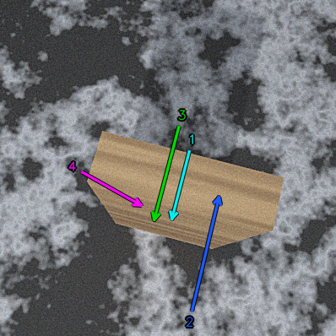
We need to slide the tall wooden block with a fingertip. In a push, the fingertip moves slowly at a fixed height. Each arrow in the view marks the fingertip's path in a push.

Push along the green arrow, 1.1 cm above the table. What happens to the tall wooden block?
It slides, and turns counterclockwise by about 15° (seen from above).
